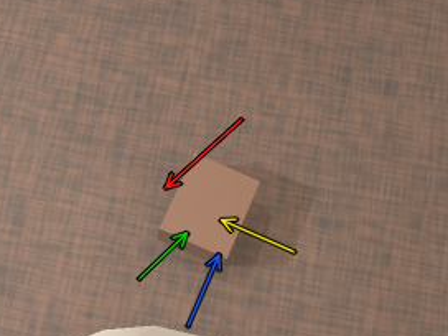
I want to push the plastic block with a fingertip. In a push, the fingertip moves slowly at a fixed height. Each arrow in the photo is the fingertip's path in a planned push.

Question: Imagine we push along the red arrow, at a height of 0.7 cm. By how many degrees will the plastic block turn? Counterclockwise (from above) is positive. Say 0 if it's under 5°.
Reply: 49
